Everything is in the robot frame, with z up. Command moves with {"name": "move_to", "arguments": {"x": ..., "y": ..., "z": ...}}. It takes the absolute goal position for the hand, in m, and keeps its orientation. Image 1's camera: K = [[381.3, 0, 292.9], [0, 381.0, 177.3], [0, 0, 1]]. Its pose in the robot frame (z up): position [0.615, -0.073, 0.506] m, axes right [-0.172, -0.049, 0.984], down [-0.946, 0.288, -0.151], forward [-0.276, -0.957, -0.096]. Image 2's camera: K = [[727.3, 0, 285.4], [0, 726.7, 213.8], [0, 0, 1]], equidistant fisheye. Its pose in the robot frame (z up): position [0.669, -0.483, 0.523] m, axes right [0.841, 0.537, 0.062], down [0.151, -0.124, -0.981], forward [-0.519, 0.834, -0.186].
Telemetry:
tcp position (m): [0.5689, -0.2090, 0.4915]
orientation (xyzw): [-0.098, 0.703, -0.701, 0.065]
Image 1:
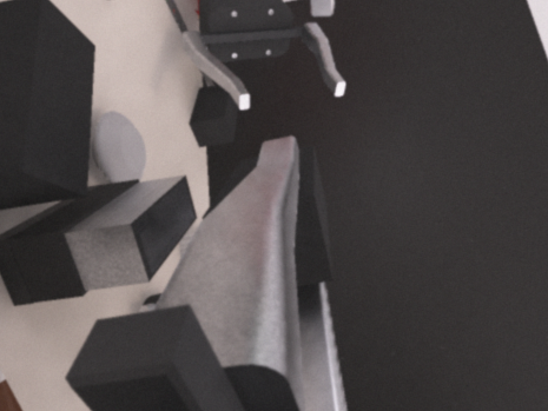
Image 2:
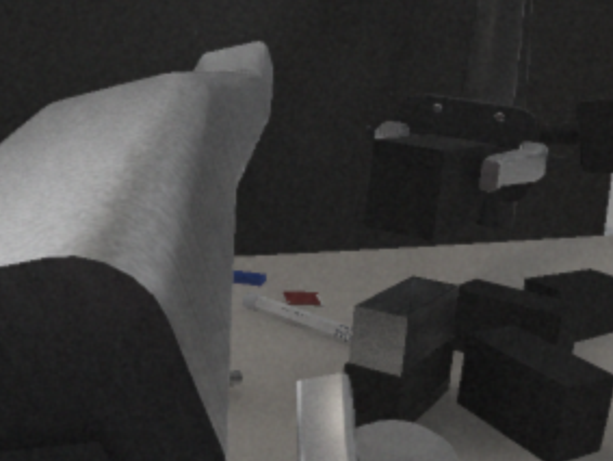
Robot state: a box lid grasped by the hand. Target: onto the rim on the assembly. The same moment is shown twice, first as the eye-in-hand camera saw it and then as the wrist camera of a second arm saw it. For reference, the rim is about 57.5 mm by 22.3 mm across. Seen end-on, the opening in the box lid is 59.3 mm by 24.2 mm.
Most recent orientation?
[-0.098, 0.703, -0.701, 0.065]
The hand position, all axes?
[0.5689, -0.2090, 0.4915]
